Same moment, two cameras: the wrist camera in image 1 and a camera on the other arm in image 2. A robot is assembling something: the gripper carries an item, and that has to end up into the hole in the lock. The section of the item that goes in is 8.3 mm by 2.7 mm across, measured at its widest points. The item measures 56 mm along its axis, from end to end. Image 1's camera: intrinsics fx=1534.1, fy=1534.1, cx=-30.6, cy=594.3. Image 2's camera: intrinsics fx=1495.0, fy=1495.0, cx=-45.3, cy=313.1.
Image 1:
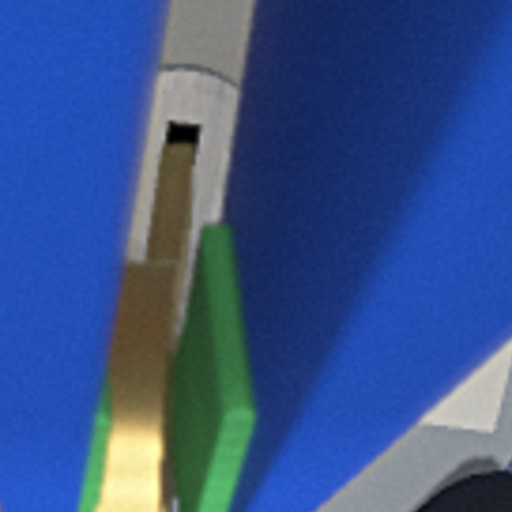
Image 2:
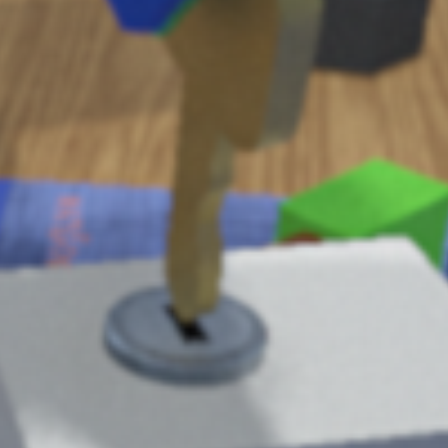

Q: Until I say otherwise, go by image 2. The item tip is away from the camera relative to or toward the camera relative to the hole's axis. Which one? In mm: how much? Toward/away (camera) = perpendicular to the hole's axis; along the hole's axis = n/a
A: 0.0 mm
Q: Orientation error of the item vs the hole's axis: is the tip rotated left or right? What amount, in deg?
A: Left, 1.2 degrees
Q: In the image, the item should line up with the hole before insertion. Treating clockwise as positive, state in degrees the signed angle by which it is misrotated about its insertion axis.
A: -9.4°
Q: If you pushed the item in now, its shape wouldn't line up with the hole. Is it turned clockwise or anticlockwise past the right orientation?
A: It's turned anticlockwise past it.
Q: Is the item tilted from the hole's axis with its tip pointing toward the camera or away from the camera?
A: Away
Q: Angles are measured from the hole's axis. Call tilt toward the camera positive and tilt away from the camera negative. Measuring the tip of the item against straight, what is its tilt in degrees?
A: -21.4°
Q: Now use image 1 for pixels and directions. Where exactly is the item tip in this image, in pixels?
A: (178, 174)
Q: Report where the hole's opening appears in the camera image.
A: (176, 171)
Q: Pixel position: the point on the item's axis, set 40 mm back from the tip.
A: (146, 424)
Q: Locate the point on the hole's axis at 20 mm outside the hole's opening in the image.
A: (205, 198)
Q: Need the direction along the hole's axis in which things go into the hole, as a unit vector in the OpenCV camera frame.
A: [0.01, -0.36, 0.93]
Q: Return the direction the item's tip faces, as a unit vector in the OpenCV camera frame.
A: [0.16, -0.65, 0.74]
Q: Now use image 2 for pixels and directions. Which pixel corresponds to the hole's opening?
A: (186, 323)
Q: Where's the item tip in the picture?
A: (187, 309)
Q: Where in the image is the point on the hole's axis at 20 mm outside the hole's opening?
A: (201, 160)
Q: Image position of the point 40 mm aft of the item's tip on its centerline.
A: (223, 36)
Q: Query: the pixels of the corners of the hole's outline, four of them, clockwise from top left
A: (161, 305), (187, 303), (211, 342), (184, 344)
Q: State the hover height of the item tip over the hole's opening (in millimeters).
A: 1.8 mm
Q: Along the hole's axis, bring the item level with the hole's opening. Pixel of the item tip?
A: (186, 323)
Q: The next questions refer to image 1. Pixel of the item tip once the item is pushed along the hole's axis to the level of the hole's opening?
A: (176, 171)
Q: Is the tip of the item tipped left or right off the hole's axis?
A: Right
